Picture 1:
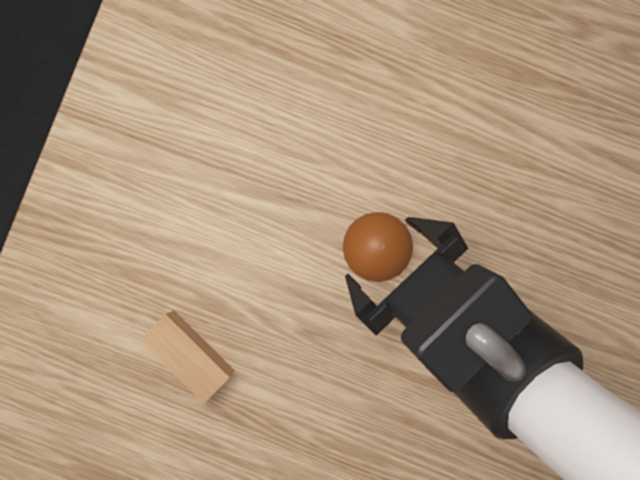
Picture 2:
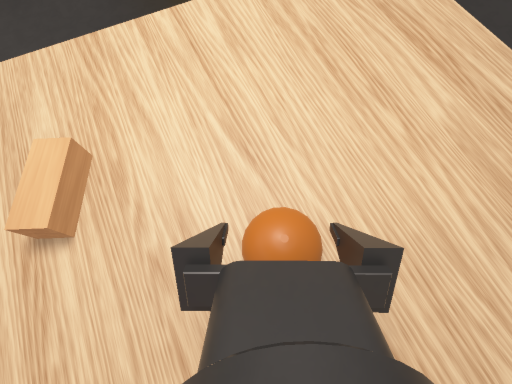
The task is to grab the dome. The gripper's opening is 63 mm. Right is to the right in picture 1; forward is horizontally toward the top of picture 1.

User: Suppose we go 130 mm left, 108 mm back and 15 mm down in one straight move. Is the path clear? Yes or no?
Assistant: Yes
